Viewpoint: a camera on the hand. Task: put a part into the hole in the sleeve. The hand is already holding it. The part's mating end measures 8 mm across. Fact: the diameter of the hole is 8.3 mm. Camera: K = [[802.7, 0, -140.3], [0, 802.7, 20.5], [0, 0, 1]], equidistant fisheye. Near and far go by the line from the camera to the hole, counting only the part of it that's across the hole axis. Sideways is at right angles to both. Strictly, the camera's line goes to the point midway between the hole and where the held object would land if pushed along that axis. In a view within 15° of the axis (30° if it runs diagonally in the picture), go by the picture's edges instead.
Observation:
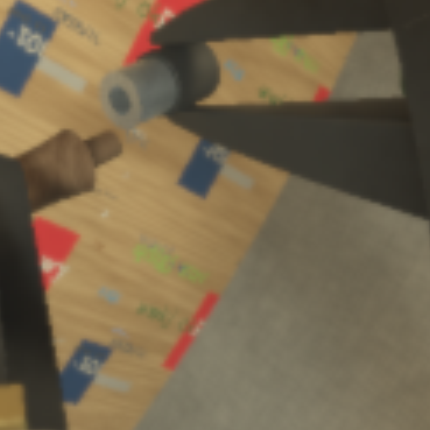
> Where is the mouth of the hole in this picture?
[119, 100]
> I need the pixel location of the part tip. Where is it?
[113, 143]
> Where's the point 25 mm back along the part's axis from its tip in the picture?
[39, 177]
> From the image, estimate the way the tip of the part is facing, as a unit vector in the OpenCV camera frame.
[0.90, -0.29, 0.32]
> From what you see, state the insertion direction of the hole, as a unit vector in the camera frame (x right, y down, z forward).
[0.88, -0.24, 0.40]
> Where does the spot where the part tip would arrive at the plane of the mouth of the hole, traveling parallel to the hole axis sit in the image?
[114, 142]
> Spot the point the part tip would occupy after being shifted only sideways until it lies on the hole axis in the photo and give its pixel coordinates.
[118, 101]
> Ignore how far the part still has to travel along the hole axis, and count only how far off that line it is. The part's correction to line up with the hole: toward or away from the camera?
Toward
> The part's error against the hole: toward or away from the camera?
Away
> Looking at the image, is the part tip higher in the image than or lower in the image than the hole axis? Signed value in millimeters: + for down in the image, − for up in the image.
+10
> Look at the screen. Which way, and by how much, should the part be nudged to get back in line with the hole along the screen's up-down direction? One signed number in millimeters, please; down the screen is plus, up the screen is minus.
-10 mm
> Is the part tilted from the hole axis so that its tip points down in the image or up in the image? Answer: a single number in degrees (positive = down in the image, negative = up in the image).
-1
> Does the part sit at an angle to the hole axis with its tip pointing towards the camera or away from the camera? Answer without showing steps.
Towards
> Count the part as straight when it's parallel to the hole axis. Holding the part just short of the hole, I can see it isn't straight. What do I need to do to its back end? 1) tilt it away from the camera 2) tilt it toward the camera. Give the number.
2
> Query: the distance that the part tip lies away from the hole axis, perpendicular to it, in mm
13 mm
